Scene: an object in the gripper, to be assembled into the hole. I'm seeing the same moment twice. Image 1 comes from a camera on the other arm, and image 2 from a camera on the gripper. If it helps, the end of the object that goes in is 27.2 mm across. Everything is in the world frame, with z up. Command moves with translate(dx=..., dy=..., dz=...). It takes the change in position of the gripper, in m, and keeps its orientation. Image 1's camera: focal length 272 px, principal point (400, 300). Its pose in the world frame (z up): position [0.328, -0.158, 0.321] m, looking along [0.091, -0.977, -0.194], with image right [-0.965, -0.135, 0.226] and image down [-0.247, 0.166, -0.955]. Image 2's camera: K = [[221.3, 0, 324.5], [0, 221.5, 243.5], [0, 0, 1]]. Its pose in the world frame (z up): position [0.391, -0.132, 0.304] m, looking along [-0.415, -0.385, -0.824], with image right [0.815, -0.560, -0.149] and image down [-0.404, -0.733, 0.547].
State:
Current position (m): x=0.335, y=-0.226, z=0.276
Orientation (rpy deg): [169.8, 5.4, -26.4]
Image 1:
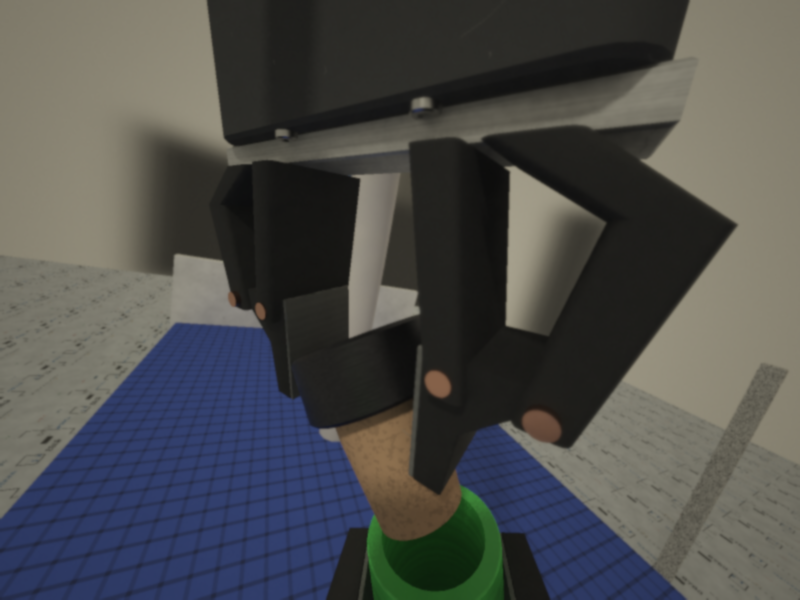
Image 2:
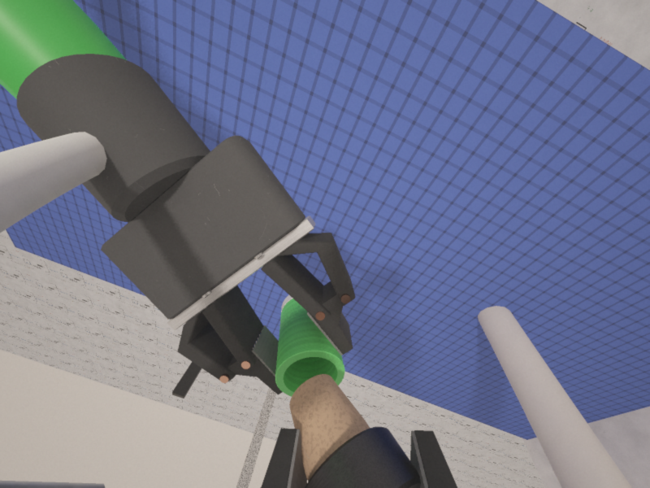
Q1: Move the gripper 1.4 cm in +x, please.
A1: translate(dx=0.014, dy=0.000, dz=0.000)

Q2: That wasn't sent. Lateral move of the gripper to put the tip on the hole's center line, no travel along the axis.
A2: translate(dx=-0.002, dy=-0.003, dz=0.001)

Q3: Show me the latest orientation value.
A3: [169.8, 5.4, -26.4]
